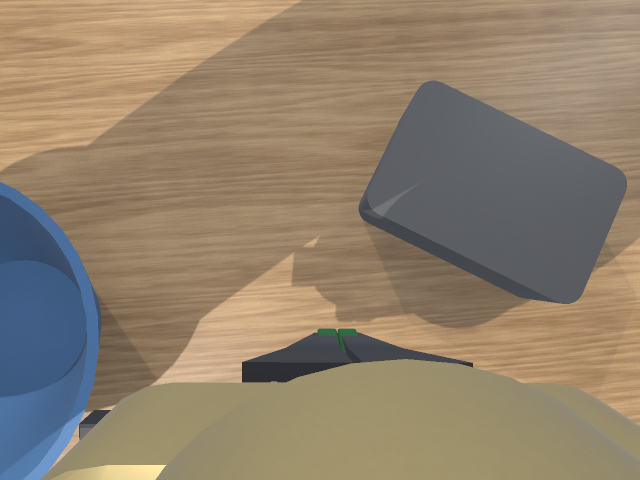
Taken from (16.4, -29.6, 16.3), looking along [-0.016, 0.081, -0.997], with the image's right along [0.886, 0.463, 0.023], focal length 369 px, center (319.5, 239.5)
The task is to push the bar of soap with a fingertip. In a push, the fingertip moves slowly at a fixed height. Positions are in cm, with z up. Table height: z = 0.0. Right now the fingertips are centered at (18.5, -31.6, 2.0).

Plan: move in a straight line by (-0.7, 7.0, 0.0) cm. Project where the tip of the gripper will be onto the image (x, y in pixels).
(403, 171)

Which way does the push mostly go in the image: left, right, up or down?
up

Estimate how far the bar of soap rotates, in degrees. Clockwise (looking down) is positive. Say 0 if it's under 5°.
24

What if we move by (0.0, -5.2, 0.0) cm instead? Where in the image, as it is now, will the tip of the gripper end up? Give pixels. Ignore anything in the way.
(272, 466)

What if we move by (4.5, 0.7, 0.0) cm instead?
(449, 377)
